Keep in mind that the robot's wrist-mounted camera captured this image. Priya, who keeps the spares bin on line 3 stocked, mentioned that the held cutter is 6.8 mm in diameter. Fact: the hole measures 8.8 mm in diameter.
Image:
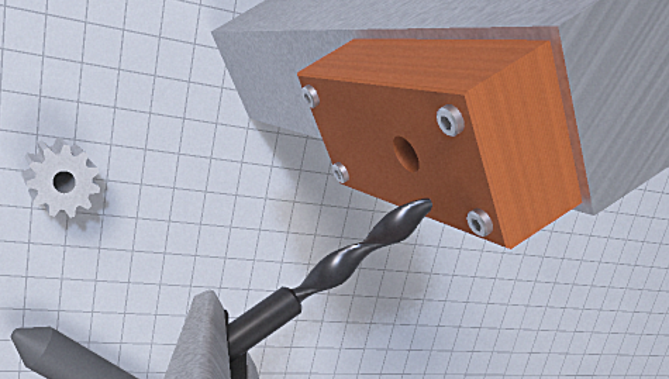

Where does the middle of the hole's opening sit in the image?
(405, 154)

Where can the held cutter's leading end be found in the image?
(425, 205)

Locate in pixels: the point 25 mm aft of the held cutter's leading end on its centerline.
(333, 270)

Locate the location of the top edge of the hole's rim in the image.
(395, 137)

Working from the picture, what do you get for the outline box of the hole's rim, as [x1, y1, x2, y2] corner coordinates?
[393, 136, 419, 172]

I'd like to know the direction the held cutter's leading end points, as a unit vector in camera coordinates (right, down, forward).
[0.81, -0.56, 0.14]

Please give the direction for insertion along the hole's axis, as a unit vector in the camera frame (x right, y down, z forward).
[0.84, -0.53, 0.10]

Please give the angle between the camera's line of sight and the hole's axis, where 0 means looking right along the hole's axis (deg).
64

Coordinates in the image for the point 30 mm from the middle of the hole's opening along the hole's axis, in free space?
(289, 227)

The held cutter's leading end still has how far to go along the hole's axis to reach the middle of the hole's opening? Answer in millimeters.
2 mm

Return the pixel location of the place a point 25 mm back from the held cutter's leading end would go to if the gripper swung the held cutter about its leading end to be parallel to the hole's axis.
(329, 267)

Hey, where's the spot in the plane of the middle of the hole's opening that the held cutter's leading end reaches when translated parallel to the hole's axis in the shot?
(434, 200)

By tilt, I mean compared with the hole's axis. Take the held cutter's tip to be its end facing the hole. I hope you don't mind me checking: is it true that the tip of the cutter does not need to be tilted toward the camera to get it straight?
No

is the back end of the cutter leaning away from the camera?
no

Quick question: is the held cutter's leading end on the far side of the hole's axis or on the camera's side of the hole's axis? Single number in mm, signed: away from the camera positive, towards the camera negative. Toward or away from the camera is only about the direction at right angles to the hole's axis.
0

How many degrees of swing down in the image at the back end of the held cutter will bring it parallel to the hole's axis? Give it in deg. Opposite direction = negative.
-2

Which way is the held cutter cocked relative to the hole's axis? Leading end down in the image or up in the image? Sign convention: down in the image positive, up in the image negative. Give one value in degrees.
-2
